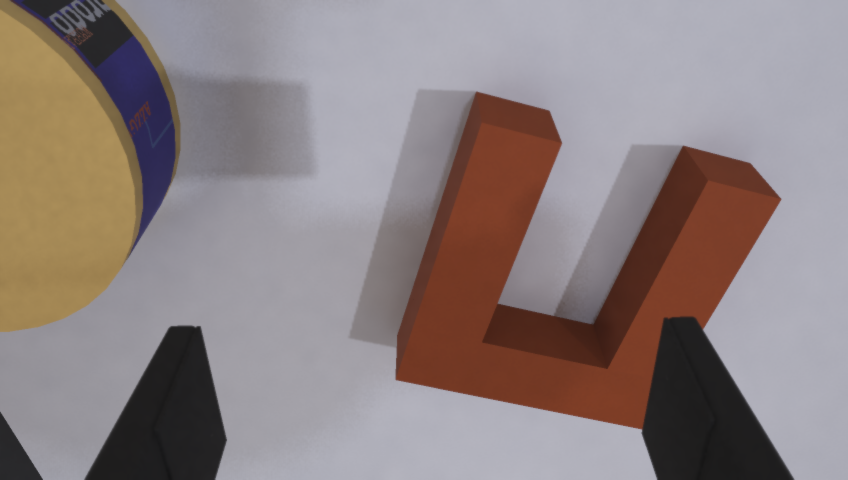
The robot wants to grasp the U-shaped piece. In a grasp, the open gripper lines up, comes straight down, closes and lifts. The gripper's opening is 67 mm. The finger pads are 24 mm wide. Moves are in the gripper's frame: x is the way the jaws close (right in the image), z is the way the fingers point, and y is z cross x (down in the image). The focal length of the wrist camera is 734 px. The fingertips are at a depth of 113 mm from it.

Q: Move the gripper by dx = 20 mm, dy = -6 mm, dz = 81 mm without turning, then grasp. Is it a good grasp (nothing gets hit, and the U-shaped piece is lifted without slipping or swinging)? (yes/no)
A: yes

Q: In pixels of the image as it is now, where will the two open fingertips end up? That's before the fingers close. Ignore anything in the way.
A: [370, 133] and [647, 127]

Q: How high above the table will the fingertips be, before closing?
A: 9 mm

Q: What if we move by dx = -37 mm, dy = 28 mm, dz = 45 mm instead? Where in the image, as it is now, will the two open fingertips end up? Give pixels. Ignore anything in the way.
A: [121, 343] and [417, 338]

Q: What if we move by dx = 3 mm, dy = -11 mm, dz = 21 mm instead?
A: [253, 252] and [648, 245]

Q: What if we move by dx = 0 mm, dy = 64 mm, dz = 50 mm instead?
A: [303, 437] and [564, 432]

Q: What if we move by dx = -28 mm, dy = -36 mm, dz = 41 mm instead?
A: [77, 74] and [459, 66]
